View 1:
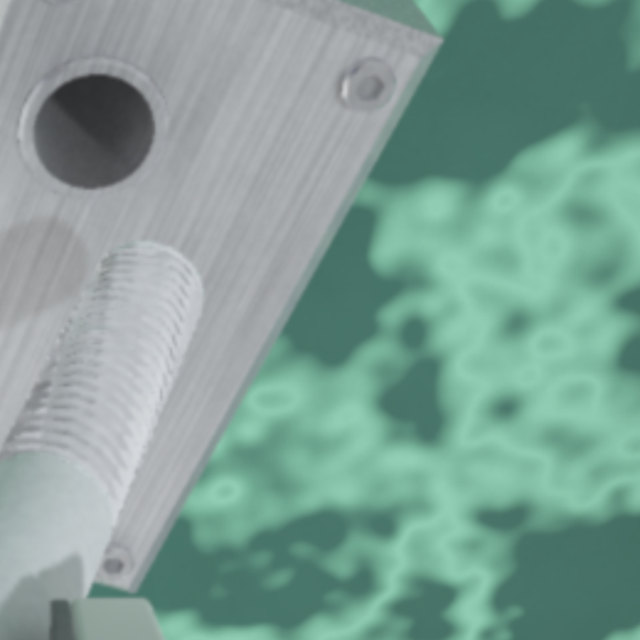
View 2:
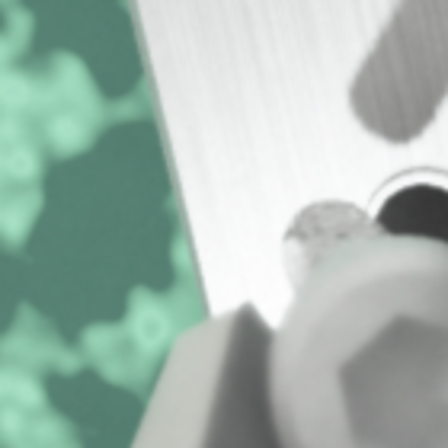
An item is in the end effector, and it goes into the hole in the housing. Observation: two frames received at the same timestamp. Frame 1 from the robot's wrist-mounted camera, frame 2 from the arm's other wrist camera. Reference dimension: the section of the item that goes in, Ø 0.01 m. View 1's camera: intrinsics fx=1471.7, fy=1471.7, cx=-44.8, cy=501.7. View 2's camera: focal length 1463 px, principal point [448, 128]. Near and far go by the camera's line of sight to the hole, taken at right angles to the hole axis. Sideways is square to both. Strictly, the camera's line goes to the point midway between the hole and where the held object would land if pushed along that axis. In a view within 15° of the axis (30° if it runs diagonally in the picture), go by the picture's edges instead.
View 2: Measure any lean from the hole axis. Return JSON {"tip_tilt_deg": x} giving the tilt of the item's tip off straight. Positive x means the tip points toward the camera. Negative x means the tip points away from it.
{"tip_tilt_deg": -16.2}

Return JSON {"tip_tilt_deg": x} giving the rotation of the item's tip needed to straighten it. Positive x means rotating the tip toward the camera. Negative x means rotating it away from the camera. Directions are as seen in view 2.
{"tip_tilt_deg": 16.2}

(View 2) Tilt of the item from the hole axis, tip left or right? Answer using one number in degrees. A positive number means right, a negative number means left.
-8.9

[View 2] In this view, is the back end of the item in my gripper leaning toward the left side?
No
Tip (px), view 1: [148, 289]
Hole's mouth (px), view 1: [93, 133]
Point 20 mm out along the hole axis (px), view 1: [111, 229]
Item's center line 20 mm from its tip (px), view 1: [92, 411]
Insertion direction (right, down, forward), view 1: [0.00, -0.60, 0.80]
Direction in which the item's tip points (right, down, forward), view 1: [0.32, -0.58, 0.75]
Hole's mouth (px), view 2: [424, 233]
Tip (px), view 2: [330, 247]
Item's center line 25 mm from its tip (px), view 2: [353, 287]
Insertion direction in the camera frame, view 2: [0.12, -0.21, 0.97]
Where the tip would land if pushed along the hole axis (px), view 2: [363, 198]
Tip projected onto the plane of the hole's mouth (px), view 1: [129, 198]
